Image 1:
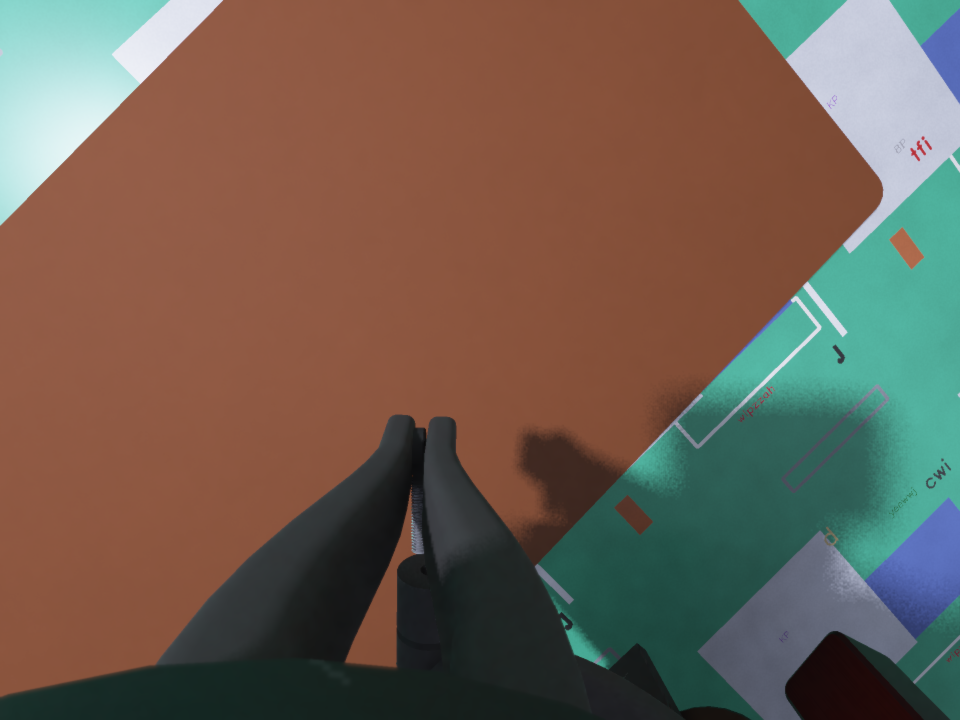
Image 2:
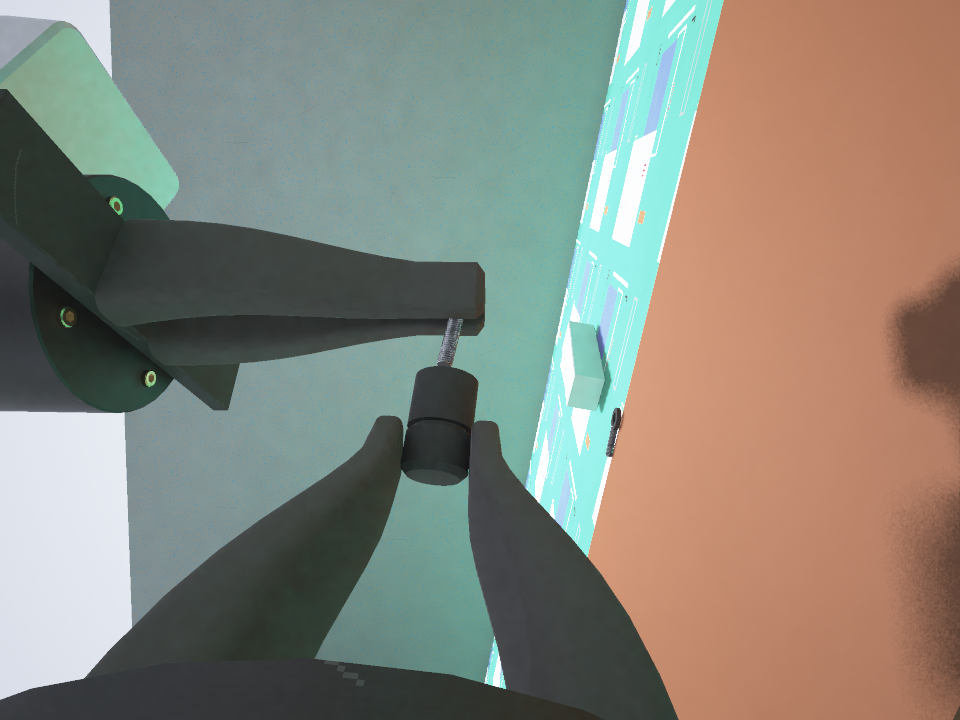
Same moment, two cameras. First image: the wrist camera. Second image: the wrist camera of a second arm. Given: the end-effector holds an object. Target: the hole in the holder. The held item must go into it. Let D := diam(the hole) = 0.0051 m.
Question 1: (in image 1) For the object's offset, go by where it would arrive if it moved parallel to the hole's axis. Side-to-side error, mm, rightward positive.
-2.6 mm

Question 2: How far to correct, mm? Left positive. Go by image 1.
-2.6 mm

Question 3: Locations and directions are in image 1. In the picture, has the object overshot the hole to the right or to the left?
It has overshot to the left.

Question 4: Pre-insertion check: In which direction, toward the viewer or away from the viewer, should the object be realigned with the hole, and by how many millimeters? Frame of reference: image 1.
Away from the viewer, 1.6 mm

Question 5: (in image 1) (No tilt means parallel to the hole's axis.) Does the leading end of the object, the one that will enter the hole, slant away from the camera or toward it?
toward
